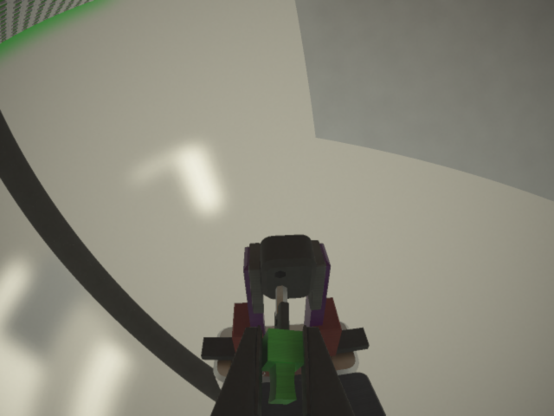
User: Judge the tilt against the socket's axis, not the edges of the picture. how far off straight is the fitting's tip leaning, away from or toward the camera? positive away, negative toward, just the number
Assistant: -4°
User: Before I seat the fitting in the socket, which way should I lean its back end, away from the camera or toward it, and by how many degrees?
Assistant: Toward the camera, by 4 degrees.
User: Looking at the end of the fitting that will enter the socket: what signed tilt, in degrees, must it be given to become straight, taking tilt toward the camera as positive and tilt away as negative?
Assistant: -4°
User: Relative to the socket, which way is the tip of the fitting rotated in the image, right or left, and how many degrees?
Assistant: Right, 4 degrees
